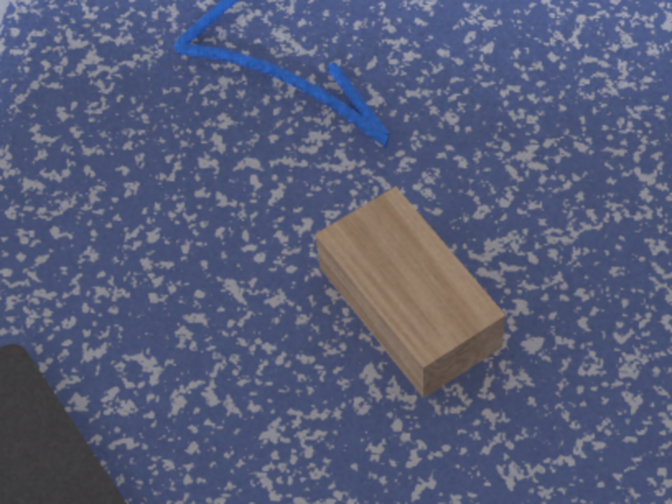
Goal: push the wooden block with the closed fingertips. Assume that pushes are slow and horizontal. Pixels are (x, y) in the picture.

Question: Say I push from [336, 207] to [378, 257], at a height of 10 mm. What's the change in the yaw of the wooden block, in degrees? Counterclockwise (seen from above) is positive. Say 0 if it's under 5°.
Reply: 0
